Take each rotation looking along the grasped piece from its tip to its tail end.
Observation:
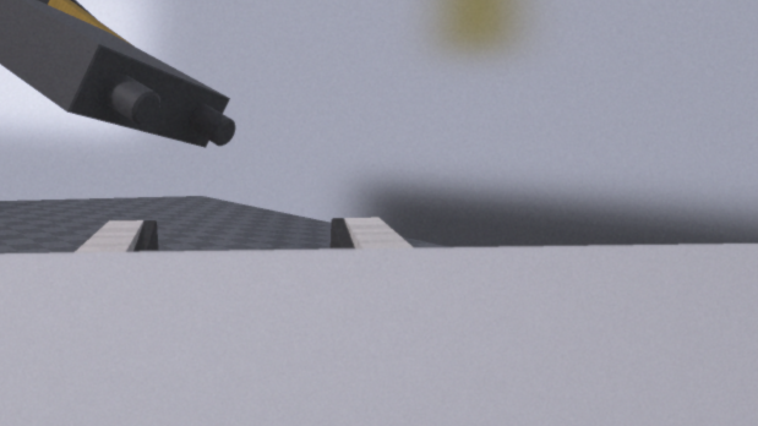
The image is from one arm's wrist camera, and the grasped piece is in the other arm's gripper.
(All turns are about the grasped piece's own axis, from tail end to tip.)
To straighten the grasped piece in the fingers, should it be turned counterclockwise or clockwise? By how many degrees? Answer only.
counterclockwise, 7 degrees
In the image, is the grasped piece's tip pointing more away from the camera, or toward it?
toward
